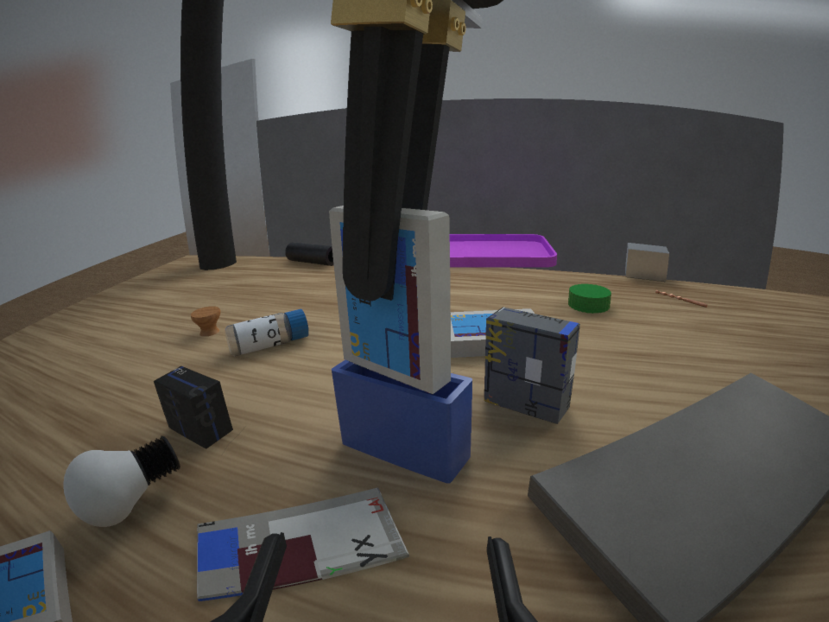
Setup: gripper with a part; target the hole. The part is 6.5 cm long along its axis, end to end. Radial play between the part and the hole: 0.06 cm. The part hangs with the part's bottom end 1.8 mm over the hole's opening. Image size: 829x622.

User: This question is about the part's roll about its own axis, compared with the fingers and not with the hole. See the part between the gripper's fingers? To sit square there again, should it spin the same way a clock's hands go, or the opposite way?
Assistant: It should spin the opposite way to a clock's hands, by 15°.
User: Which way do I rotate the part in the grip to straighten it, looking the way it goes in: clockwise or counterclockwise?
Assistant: counterclockwise
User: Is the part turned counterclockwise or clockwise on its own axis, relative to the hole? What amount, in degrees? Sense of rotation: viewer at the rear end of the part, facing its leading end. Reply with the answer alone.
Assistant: Clockwise, 8°
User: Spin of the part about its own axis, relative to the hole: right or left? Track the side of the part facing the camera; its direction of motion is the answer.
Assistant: Left
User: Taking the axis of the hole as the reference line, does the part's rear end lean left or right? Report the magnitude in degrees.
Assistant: 0°
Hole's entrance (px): (399, 374)
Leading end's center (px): (394, 371)
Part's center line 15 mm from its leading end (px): (392, 338)
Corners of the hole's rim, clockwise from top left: (343, 367), (361, 355), (459, 381), (444, 396)
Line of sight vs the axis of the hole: 61°
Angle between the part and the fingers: 8°
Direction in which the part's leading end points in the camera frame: [0.04, 0.93, 0.38]
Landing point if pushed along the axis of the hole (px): (394, 375)
